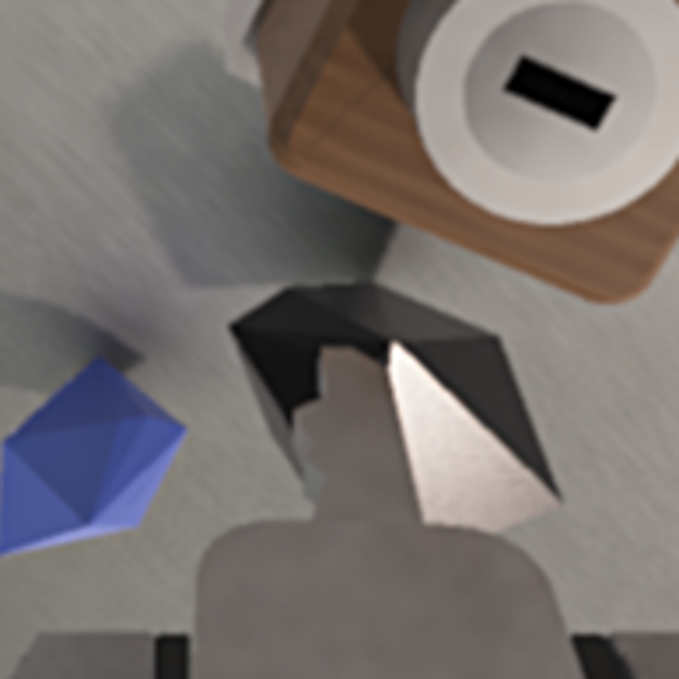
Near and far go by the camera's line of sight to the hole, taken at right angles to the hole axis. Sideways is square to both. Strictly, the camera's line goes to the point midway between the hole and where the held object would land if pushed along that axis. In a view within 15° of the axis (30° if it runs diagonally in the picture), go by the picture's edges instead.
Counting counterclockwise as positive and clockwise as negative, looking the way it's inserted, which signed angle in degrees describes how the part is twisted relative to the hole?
24°

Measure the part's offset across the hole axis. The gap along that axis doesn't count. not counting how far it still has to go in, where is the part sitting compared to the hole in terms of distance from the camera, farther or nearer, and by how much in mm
farther, 13.6 mm

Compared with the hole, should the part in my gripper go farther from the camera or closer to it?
It should go closer to the camera.

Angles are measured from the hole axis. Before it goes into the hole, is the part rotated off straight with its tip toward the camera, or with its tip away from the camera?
It's rotated with its tip away from the camera.

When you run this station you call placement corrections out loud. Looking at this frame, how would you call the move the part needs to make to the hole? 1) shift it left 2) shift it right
2

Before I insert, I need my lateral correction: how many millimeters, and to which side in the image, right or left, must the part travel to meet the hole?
21.7 mm, right
